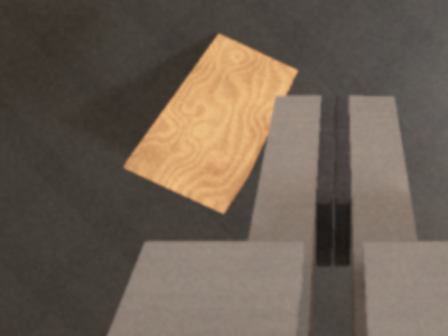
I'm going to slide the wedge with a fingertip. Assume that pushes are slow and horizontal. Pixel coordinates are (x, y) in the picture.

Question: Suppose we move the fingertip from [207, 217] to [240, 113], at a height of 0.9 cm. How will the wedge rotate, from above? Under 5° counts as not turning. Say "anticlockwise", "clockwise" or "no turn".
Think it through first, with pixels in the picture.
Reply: In the picture, it goes mostly up.
The center of mass is at [217, 127]. Projected to the push's height, it's at [221, 124].
The push's line passes right of the center of mass.
Pushing up, right of the center of mass, turns it counterclockwise.
Answer: anticlockwise
